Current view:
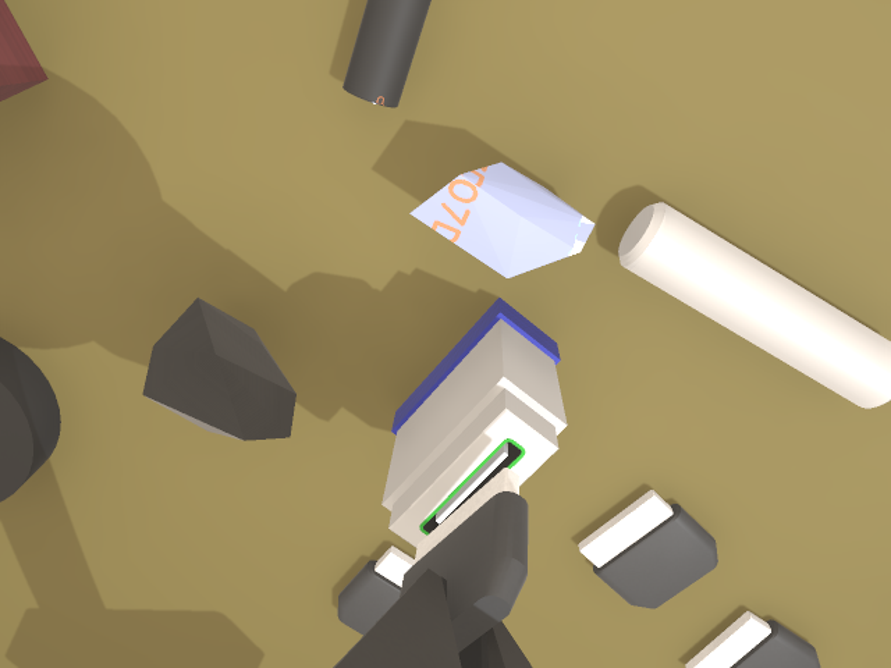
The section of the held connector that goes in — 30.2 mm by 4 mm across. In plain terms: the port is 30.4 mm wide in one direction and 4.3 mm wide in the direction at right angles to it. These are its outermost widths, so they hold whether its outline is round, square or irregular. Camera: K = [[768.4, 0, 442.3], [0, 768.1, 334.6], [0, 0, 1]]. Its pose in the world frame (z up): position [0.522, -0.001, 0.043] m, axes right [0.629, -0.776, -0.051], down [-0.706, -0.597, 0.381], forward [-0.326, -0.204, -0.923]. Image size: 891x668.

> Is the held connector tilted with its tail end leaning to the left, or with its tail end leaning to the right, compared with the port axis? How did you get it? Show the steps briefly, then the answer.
Leading end at (466, 511)
30 mm back along its center line: (454, 626)
If it were straight, that would be at (463, 612)
The difference has a component of 8.6 px to the left
At about 5.63 px/mm, that's 8.6 / 5.63 = 1.5 mm
Its tail end leans asin(1.5 / 30) = 3° that way, so its leading end points to the right
Final answer: Left
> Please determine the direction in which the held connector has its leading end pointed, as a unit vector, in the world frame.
[0.12, 0.03, -0.99]
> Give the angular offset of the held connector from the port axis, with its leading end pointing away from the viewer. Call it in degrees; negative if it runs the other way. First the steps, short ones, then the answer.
If it were straight, the held connector would be seen about 35° from end-on
It's seen about 42° from end-on
Its tail end leans 42 - 35 = 7° away from the viewer, so its leading end points toward the viewer
Final answer: -7
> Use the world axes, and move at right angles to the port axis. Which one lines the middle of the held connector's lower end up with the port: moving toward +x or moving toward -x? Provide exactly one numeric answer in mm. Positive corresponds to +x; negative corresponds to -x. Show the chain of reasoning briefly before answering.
Move to the right ≈ 0.8 mm, along [0.62, -0.79, 0.00]
Move away from the viewer ≈ 0.8 mm, along [-0.79, -0.62, 0.00]
x: 0.8 × 0.62 + 0.8 × -0.79 = -0.1 mm
Final answer: -0.1
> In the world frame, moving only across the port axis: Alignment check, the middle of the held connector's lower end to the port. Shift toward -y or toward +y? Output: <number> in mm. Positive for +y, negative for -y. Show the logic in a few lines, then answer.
Move to the right ≈ 0.8 mm, along [0.62, -0.79, 0.00]
Move away from the viewer ≈ 0.8 mm, along [-0.79, -0.62, 0.00]
y: 0.8 × -0.79 + 0.8 × -0.62 = -1.1 mm
Final answer: -1.1
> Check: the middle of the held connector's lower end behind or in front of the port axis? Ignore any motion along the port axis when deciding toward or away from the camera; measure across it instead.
In front
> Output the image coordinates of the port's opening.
(471, 490)
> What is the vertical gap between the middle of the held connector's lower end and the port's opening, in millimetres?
9.1
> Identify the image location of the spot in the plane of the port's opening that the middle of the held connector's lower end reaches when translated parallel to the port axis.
(467, 487)
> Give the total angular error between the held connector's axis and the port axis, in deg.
7
